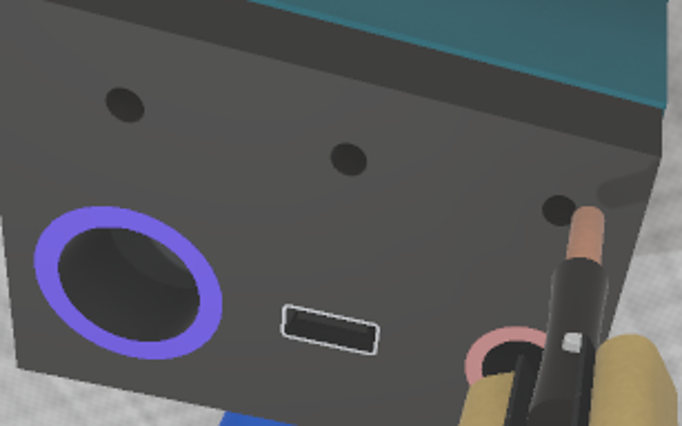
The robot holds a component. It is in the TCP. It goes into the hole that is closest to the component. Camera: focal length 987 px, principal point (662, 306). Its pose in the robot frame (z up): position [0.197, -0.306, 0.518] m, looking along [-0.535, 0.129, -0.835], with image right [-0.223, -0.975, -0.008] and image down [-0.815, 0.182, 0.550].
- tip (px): (588, 219)
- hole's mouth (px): (559, 211)
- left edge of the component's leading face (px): (572, 216)
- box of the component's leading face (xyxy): [572, 205, 604, 233]
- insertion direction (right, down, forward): [0.01, -0.55, 0.84]
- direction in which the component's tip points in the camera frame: [0.00, -0.55, 0.84]
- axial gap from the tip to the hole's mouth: 5.2 mm
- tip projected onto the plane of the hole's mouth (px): (591, 199)
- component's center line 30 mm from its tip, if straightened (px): (566, 367)
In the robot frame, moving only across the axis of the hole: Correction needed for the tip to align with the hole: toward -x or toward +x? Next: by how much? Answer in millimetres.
-x, 0.7 mm
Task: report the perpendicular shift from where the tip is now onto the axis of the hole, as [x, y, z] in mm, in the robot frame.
[-0.7, 4.4, 0.0]
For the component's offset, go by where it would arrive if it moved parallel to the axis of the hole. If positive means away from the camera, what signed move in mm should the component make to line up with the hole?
+2.4 mm
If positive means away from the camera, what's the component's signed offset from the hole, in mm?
-2.4 mm
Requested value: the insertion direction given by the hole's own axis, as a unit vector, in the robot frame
[0.00, 0.00, -1.00]
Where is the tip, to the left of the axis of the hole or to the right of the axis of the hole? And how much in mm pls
right, 3.7 mm
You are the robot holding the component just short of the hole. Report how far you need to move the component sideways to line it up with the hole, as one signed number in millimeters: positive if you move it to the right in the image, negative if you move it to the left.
-3.7 mm
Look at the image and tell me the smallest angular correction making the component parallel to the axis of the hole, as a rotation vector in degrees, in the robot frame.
[0, 0, 0]
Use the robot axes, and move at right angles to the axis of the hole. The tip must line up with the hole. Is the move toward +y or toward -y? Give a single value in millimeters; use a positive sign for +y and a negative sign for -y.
+4.4
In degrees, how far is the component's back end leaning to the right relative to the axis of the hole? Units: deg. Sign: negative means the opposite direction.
0
